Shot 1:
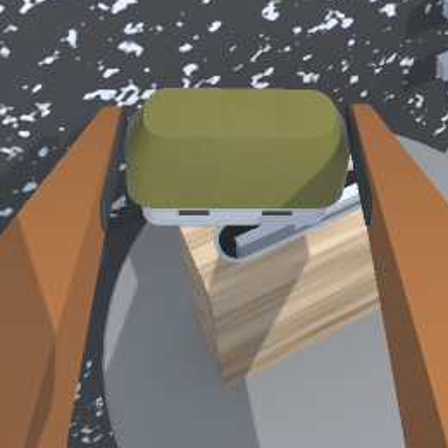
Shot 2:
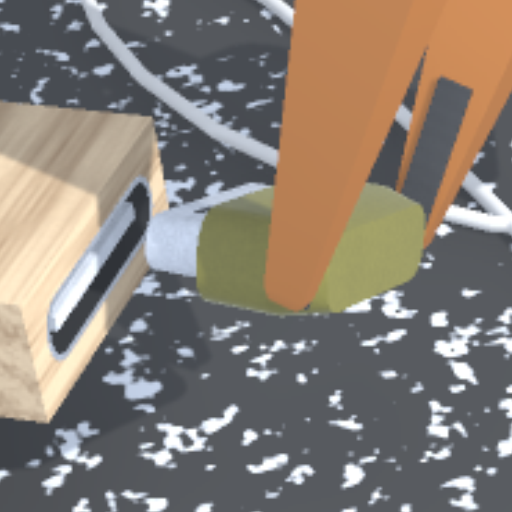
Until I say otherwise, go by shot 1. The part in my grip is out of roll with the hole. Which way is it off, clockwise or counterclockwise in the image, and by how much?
Clockwise, by 23.5°.
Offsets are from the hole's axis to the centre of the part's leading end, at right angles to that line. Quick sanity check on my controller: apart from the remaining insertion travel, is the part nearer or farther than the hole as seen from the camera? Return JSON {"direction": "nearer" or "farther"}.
{"direction": "nearer"}
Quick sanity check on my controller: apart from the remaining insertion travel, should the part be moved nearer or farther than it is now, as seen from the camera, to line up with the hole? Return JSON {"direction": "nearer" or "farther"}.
{"direction": "farther"}
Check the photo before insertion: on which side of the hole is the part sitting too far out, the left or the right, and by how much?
The left, 11.9 mm
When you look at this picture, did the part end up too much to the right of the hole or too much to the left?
left
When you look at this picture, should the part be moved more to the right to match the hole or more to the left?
right
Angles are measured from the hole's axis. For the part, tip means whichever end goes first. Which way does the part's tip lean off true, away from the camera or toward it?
Toward
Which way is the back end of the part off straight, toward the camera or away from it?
Away from the camera, by 2.9°.
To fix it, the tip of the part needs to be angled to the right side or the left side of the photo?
It needs to be angled to the right side.
